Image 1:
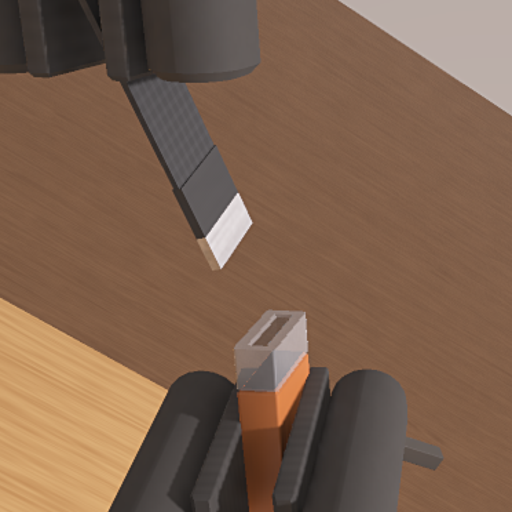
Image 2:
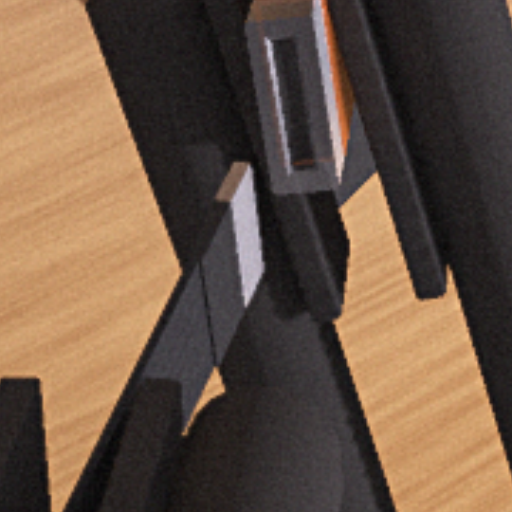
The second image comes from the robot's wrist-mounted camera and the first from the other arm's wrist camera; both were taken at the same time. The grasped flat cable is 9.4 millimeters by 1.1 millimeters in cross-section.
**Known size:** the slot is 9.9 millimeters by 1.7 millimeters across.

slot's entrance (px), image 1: (270, 329)
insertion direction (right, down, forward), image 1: [0.00, 0.92, 0.38]
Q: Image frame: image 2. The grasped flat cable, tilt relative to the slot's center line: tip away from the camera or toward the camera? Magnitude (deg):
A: toward, 20 degrees
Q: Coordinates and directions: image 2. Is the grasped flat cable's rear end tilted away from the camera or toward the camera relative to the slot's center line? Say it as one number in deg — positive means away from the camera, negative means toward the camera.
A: 20
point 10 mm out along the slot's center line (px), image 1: (264, 246)
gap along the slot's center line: 11.0 mm
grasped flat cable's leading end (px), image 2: (249, 216)
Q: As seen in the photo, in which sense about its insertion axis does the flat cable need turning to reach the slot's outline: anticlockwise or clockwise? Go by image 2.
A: anticlockwise
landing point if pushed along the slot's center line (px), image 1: (240, 339)
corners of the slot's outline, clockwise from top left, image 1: (276, 314), (289, 315), (264, 345), (250, 344)
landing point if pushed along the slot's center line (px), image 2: (265, 155)
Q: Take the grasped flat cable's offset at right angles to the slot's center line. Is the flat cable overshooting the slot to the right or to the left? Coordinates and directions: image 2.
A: left
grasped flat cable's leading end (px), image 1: (232, 246)
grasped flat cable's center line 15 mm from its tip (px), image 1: (174, 124)
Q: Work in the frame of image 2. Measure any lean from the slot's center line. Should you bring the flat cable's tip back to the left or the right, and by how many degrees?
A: The left, 8°
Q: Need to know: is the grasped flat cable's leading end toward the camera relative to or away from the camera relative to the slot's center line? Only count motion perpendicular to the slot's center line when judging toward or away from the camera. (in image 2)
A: away
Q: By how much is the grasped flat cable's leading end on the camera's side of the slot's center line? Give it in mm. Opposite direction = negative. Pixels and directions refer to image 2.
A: -4.1
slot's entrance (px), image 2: (292, 107)
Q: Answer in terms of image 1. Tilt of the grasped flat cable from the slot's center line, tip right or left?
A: right
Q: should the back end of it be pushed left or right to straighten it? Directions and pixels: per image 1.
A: right
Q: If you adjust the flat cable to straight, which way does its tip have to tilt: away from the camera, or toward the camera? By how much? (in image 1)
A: Toward the camera, 10 degrees
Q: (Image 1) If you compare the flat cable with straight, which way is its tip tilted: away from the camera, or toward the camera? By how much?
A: Away from the camera, 10 degrees
